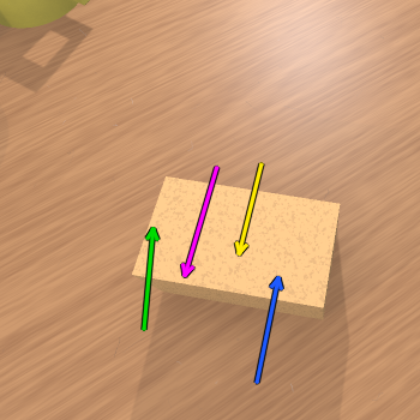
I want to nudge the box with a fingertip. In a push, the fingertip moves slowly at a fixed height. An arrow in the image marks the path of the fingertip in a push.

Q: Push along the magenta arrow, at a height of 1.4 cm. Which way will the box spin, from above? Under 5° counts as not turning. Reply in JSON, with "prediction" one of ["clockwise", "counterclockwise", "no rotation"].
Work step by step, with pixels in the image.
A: The push goes from (216, 167) to (185, 275).
In the image, it goes mostly down.
The center of mass is at (246, 250). Projected to the push's height, it's at (249, 254).
The push's line passes left of the center of mass.
Pushing down, left of the center of mass, turns it counterclockwise.
Answer: {"prediction": "counterclockwise"}
